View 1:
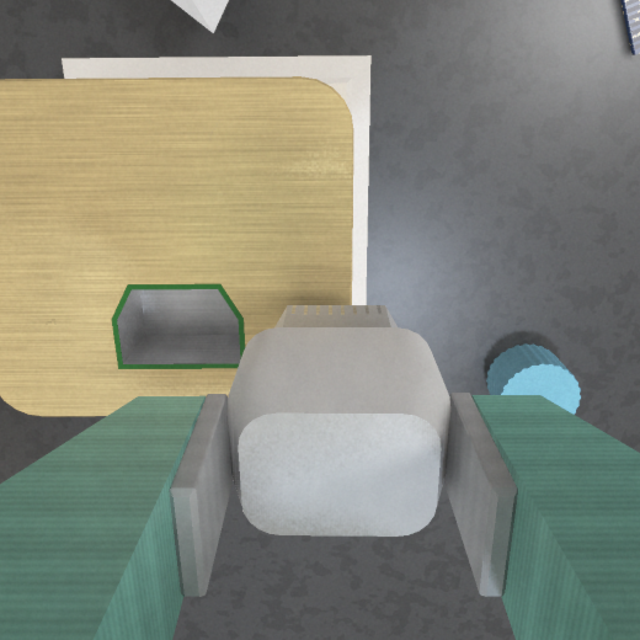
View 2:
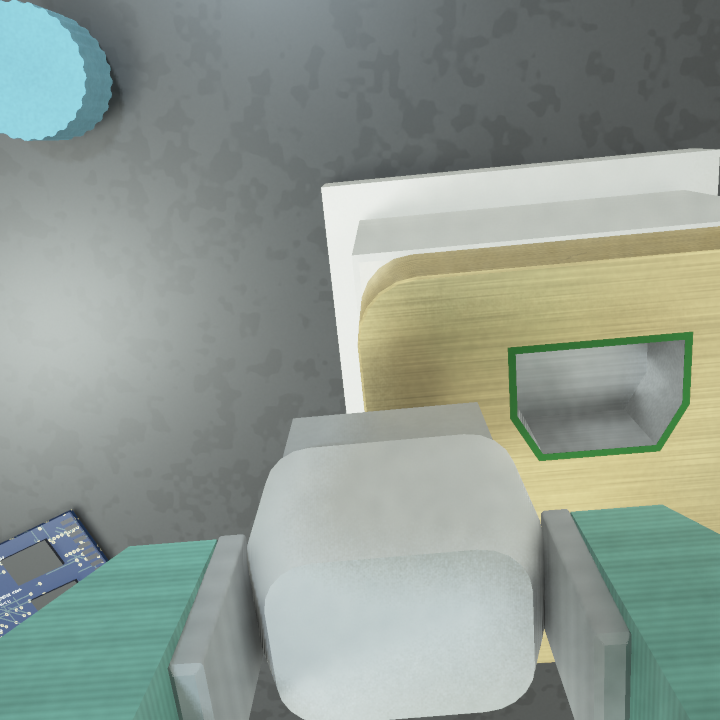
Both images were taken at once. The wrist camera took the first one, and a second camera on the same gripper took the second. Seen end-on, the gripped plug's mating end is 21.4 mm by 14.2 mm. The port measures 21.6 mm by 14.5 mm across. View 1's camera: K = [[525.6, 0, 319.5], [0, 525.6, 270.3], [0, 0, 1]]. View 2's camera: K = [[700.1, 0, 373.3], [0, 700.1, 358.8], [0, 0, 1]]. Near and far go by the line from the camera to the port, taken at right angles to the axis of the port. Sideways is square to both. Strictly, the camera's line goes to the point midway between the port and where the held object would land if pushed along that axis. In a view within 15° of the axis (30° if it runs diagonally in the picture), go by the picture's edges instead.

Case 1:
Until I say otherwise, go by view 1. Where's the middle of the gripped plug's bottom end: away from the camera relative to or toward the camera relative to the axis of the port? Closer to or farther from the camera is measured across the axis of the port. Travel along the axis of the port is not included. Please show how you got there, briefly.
View 1: leading end at (336, 346), port at (178, 327)
View 2: leading end at (390, 464), port at (599, 399)
Let g be the gap along the axis, d the offset away from view 1's camera, and s the offset to the right in view 1
s ≈ 26.2 mm
In view 1 it looks -9.8 mm out along the axis: 0.47 g + 0.85 d - 0.25 s = -9.8
In view 2 it looks -8.5 mm out along the axis: 0.46 g - 0.52 d - 0.72 s = -8.5
Solving: g = 11.2 mm, d = -10.0 mm
Answer: toward
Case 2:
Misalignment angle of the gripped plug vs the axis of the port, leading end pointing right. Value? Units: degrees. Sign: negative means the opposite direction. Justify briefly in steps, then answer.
Leading end at (336, 346)
30 mm back along its center line: (339, 474)
If it were straight, that would be at (342, 474)
The difference has a component of 3.7 px left
At about 9.51 px/mm, that's 3.7 / 9.51 = 0.4 mm
Its tail end leans asin(0.4 / 30) = 1° that way, so its leading end points right
Answer: +1
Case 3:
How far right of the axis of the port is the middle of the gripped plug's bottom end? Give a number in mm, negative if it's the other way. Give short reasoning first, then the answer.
Leading end at (336, 346), port at (178, 327)
Gap along the axis ≈ 11.1 mm
Pushed straight in, it lands at (334, 318)
Its miss has a component of 147.2 px right
Scale that way ≈ 5.62 px/mm
Offset = 147.2 / 5.62 = 26.2 mm
Answer: +26.2
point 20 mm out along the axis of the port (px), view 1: (141, 384)
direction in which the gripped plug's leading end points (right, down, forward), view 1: [0.02, -0.31, 0.95]
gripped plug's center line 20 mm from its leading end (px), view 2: (396, 562)
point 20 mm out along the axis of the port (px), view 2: (657, 468)
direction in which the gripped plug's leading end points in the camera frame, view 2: [-0.01, -0.30, 0.95]
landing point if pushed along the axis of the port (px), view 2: (388, 427)
